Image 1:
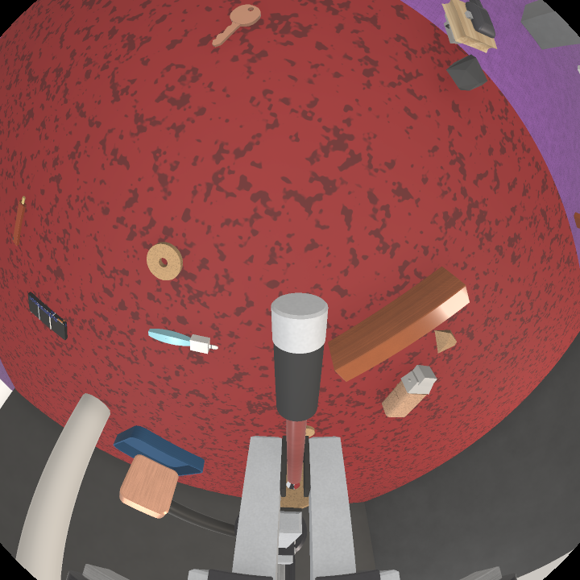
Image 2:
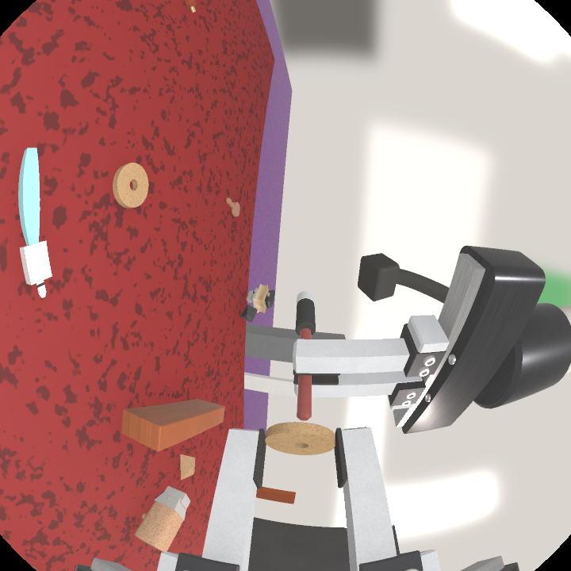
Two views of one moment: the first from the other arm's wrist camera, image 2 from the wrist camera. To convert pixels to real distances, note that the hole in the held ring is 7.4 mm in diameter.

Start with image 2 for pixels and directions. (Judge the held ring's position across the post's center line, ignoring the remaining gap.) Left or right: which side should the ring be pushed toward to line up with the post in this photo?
right

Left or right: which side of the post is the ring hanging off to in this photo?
left

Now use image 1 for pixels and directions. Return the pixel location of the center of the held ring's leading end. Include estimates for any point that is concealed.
(293, 483)

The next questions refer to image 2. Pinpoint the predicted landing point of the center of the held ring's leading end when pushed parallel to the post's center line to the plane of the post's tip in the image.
(301, 418)

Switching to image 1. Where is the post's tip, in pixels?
(294, 479)

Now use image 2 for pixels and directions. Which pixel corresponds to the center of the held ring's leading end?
(300, 435)

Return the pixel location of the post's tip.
(303, 419)

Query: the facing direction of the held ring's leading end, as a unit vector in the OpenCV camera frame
[0.12, -0.53, 0.84]

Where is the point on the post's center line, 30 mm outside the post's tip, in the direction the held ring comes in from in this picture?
(301, 483)

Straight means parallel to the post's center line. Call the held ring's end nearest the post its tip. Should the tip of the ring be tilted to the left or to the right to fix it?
The tip should be tilted to the left.

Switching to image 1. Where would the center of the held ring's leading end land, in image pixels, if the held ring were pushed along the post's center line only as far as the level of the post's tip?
(293, 477)

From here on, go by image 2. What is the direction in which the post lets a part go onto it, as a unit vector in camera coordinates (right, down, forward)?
[0.07, -0.53, 0.85]

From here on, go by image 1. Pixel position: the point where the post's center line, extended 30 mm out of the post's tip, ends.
(293, 497)
